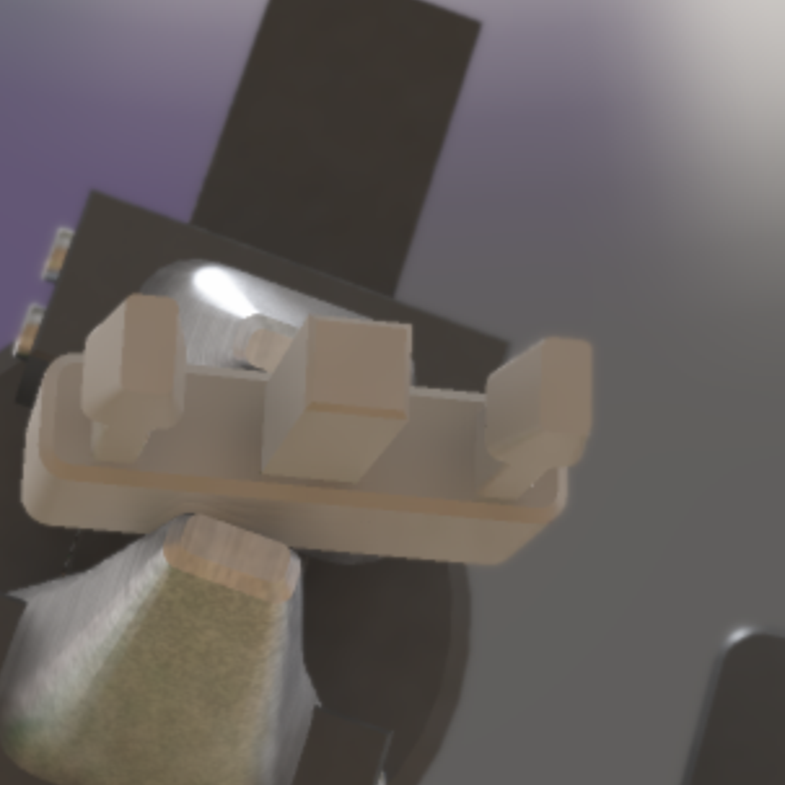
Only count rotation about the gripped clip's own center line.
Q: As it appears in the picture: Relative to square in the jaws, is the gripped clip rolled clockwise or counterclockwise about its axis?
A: counterclockwise
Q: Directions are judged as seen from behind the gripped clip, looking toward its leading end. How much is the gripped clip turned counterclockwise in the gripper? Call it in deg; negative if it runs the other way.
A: -15
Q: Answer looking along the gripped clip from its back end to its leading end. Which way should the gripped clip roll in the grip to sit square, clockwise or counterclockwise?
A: counterclockwise
